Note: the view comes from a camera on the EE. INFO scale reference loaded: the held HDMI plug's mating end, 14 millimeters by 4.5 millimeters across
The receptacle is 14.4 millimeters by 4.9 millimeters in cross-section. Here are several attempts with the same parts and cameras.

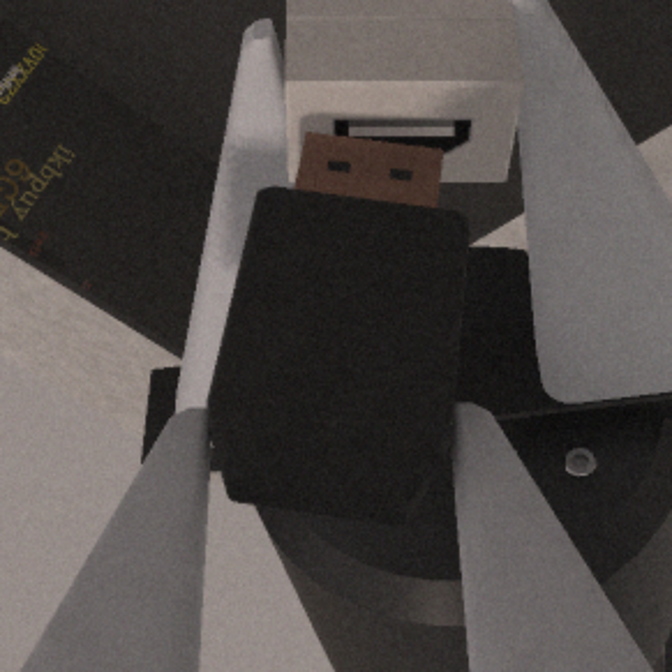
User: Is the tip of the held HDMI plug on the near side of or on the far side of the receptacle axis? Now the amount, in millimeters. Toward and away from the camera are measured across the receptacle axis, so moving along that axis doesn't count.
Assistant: near side, 1.8 mm

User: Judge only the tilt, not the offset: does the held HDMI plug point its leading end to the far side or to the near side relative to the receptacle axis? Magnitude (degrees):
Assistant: near side, 1.6°
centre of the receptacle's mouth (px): (401, 136)
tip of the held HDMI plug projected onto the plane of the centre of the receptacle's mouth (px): (372, 126)
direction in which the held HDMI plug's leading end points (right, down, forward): [0.13, -0.81, 0.58]

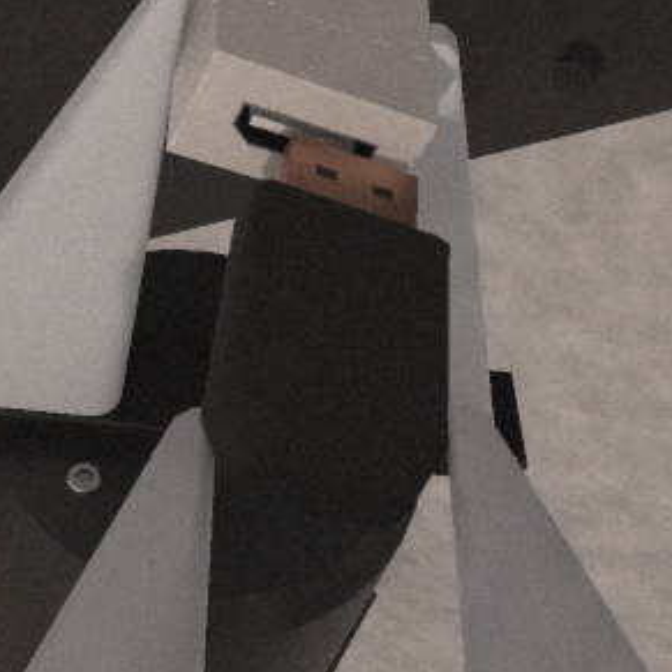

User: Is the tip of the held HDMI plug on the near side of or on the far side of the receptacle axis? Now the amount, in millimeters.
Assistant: far side, 3.1 mm

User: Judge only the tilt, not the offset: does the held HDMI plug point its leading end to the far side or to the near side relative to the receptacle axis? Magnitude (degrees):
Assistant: far side, 2.3°
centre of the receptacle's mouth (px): (302, 141)
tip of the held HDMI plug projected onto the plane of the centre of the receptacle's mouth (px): (348, 162)
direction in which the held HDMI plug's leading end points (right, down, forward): [0.05, -0.77, 0.64]
